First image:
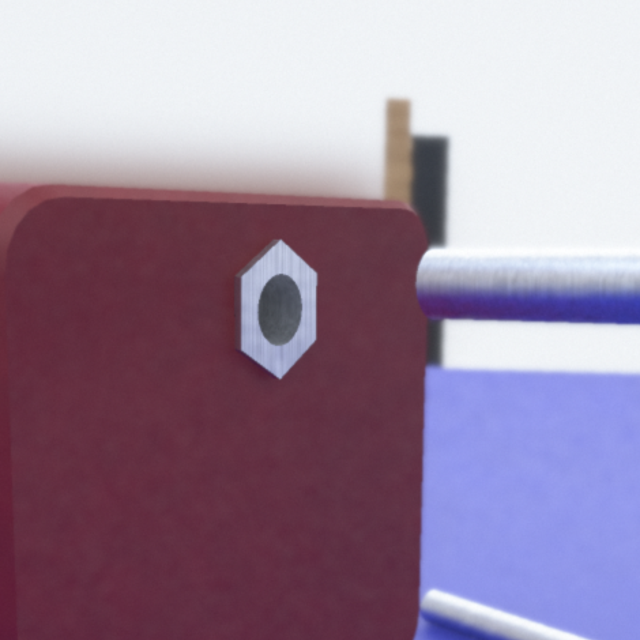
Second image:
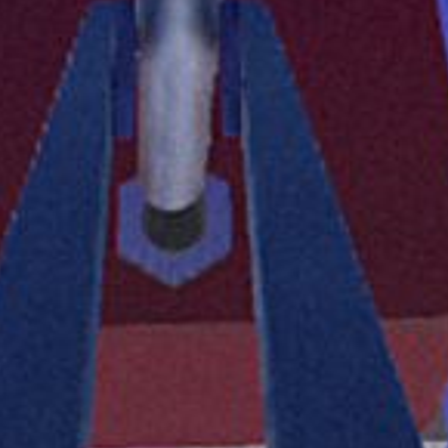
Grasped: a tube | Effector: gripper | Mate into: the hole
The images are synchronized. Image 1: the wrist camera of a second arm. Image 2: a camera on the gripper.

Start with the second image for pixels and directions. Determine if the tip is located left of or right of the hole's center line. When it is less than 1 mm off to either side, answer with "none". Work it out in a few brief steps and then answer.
Tip at [171, 174], hole at [174, 217]
Gap along the axis ≈ 22.5 mm
Pushed straight in, it lands at [171, 251]
Its miss has a component of 2.7 px left
Scale that way ≈ 7.26 px/mm
Offset = 2.7 / 7.26 = 0.4 mm
Answer: none

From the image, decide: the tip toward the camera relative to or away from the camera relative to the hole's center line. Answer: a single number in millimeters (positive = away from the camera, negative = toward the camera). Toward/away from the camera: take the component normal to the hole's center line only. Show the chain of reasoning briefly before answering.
The second image: tip at [171, 174], hole at [174, 217]
The first image: tip at [434, 284], hole at [280, 310]
Let g be the gap along the axis, d the offset away from the second image's camera, and s the offset to the right in the second image
s ≈ -0.4 mm
In the second image it looks 4.8 mm out along the axis: 0.4 g + 0.92 d = 4.8
In the first image it looks 17.8 mm out along the axis: 0.8 g + 0.07 d - 0.6 s = 17.8
Solving: g = 22.3 mm, d = -4.5 mm
Answer: -4.5

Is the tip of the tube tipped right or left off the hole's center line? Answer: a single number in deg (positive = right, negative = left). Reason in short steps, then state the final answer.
Tip at [171, 174]
30 mm back along its center line: [175, 59]
If it were straight, that would be at [170, 46]
The difference has a component of 5.5 px right
At about 9.27 px/mm, that's 5.5 / 9.27 = 0.6 mm
Its tail end leans asin(0.6 / 30) = 1° that way, so its tip points left
Answer: -1

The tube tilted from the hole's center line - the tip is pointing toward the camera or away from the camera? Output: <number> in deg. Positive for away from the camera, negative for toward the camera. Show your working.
Tip at [171, 174]
30 mm back along its center line: [175, 59]
If it were straight, that would be at [170, 46]
The difference has a component of 12.8 px toward the camera
At about 8.47 px/mm, that's 12.8 / 8.47 = 1.5 mm
Its tail end leans asin(1.5 / 30) = 3° that way, so its tip points away from the camera
Answer: +3
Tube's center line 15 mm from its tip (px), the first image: [548, 285]
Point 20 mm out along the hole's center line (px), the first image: [414, 321]
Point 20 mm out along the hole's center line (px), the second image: [174, 148]
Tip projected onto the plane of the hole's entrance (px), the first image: [282, 274]
